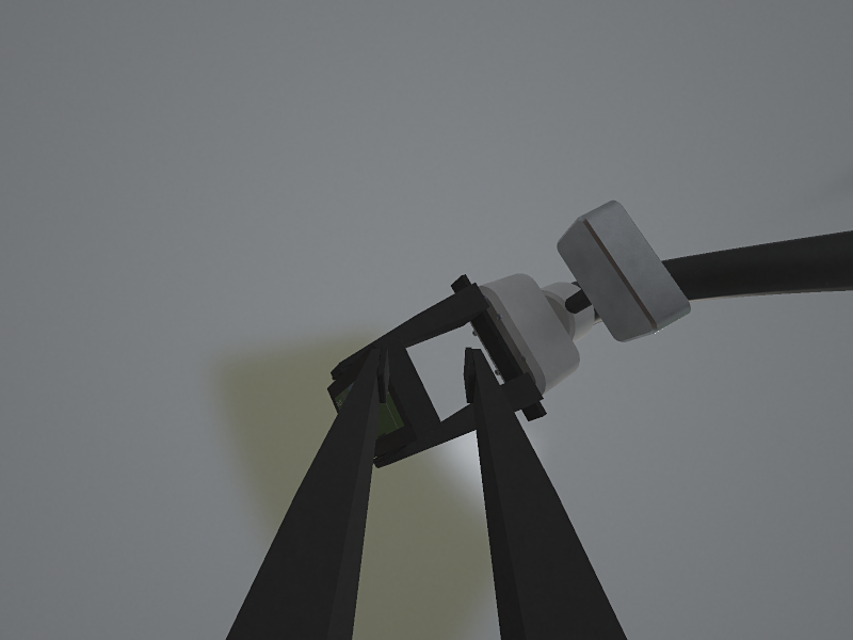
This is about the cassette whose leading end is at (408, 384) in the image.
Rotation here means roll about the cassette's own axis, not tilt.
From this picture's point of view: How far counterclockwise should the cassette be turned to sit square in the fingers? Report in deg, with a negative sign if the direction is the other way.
2
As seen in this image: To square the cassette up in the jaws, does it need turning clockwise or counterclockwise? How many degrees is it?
2° counterclockwise
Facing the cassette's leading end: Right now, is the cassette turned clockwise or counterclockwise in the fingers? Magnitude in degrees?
2° clockwise
